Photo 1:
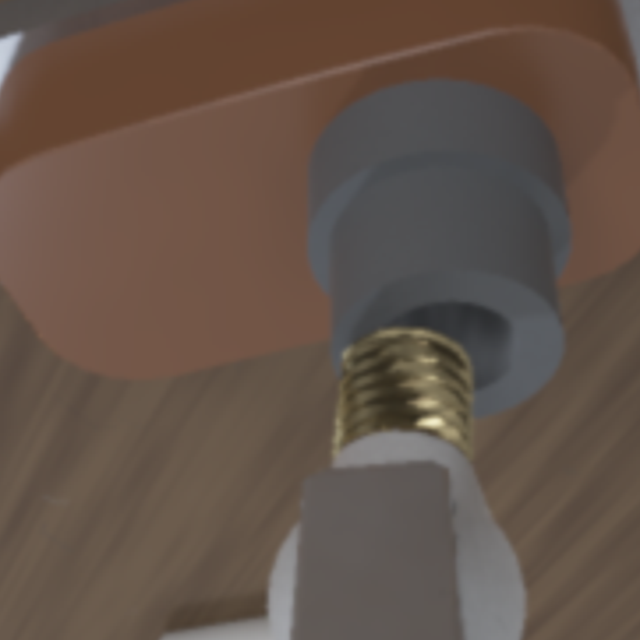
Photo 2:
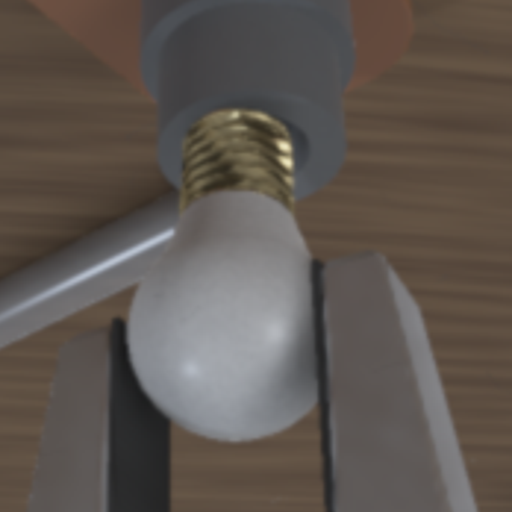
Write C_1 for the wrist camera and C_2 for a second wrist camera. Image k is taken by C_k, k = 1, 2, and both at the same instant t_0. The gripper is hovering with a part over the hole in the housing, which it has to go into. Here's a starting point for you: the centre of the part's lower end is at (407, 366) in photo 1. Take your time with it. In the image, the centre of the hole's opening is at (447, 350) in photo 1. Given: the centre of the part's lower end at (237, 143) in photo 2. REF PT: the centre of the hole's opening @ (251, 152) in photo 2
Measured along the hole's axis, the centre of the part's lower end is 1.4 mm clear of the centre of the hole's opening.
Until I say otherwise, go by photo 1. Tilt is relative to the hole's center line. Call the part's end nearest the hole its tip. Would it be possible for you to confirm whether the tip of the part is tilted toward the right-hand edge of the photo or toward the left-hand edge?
It is tilted toward the right-hand edge.
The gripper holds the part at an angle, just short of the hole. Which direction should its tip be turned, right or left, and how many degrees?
Left, 4 degrees
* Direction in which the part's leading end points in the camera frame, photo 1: [0.03, -0.87, 0.48]
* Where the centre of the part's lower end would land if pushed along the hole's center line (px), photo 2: (237, 133)
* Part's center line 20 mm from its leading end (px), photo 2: (235, 291)
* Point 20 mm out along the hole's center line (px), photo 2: (258, 304)
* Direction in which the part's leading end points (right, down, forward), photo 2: [0.00, -0.84, 0.54]
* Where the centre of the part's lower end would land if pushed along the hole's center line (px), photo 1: (406, 354)
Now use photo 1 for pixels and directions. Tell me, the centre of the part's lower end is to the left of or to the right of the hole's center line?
Left
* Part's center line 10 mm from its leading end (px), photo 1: (403, 455)
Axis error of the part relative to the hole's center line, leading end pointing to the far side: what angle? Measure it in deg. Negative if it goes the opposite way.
-1
